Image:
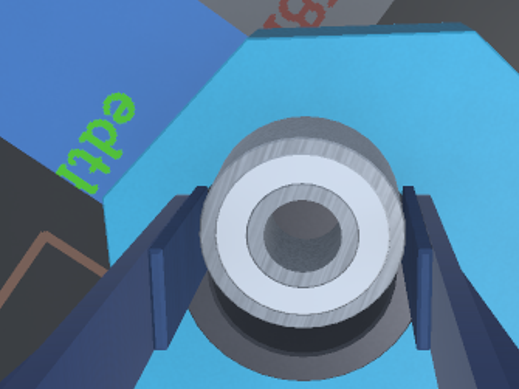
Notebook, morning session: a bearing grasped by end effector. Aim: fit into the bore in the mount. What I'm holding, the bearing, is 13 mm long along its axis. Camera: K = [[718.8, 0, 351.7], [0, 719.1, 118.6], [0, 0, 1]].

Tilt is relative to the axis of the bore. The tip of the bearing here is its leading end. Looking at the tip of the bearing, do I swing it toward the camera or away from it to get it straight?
Away
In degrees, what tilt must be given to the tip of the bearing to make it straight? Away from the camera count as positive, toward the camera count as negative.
+2°
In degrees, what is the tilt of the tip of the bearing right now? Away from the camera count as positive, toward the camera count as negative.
-2°
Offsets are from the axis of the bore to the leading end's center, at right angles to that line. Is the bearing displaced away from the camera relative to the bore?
No
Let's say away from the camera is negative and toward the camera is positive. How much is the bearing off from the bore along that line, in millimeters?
+13.1 mm
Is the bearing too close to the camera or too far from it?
Too close
